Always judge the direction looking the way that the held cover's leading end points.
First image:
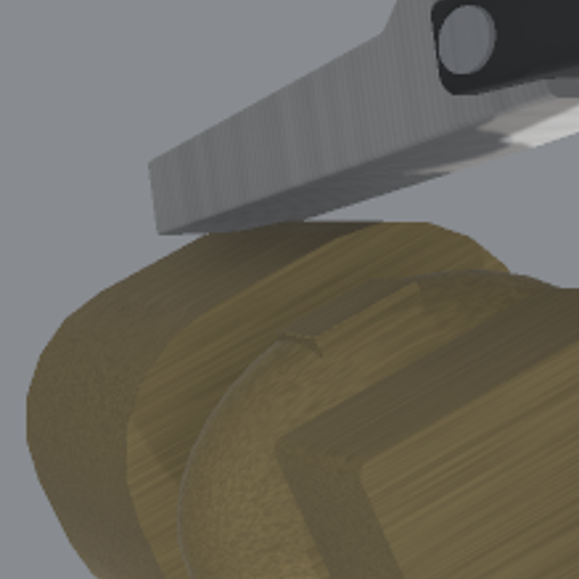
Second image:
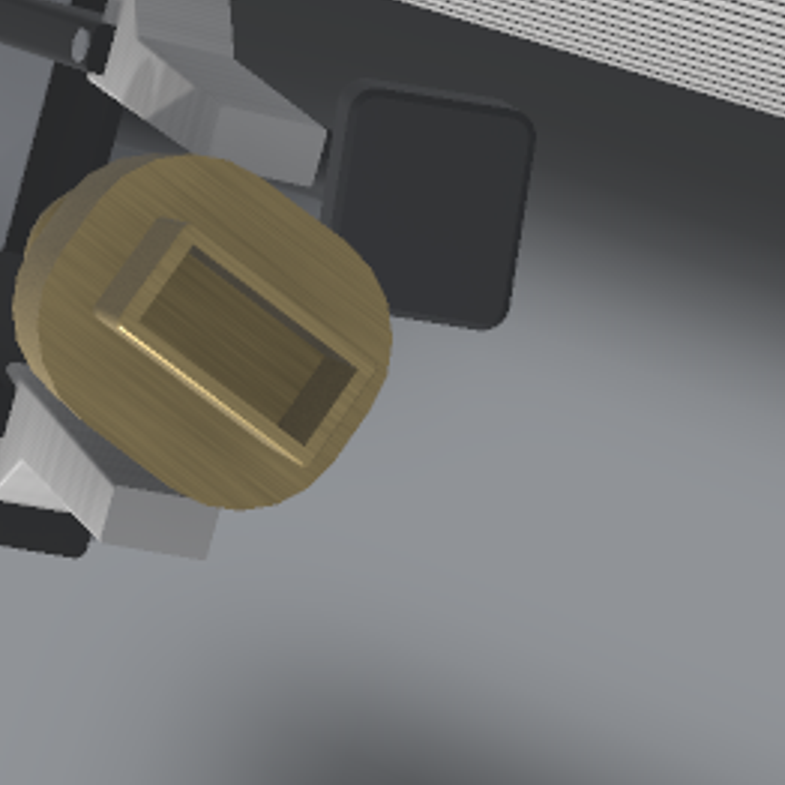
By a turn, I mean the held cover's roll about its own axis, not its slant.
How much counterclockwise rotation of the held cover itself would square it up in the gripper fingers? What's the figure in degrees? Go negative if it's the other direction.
-23

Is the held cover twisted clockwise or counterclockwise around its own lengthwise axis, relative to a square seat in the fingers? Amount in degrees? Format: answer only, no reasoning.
Counterclockwise, 23°

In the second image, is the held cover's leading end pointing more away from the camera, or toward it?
Toward
